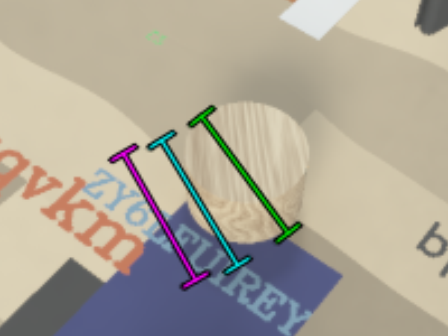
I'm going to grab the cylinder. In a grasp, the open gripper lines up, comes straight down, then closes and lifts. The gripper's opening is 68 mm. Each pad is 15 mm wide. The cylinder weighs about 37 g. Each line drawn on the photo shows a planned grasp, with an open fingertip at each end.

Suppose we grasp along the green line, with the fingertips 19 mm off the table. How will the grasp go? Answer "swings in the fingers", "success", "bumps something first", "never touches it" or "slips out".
success
